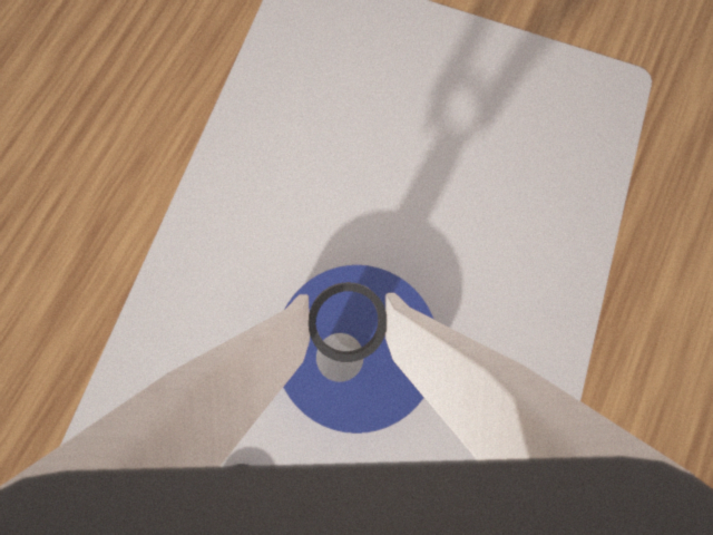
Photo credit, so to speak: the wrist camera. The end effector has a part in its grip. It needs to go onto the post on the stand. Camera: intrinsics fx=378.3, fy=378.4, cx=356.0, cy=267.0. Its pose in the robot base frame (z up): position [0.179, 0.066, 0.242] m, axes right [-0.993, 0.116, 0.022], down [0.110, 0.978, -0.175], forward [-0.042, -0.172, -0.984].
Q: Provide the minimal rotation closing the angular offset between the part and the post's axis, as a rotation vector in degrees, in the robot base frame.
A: [15, 4, 0]
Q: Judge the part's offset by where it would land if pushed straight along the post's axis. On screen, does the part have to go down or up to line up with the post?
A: Down
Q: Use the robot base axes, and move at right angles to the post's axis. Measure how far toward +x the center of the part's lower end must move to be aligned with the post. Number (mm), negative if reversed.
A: 5.0
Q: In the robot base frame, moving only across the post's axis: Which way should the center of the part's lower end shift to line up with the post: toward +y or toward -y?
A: +y
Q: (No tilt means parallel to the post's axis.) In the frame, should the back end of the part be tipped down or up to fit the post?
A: up
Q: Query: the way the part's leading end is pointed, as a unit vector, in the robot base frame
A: [0.07, -0.26, -0.96]
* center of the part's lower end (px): (347, 320)
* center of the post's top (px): (340, 357)
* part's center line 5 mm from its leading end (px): (348, 323)
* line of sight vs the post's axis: 3°
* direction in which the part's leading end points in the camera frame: [-0.12, -0.08, 0.99]
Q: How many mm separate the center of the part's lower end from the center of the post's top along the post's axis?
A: Can't tell exactly when looking along the axis: about 2 to 20 mm. A look from the side would help.
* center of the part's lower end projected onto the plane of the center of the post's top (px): (347, 321)
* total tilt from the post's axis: 16°
